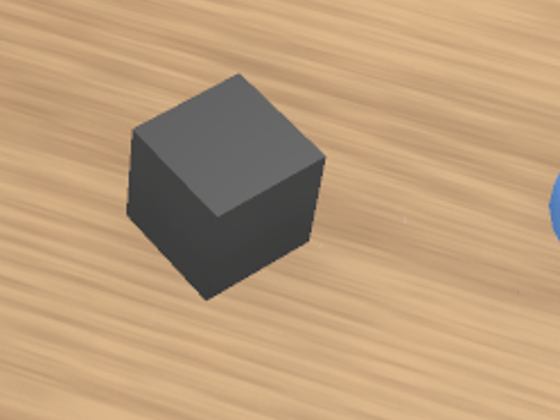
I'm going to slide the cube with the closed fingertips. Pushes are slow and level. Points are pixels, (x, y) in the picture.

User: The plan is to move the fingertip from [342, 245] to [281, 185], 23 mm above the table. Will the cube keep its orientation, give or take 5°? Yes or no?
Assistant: No
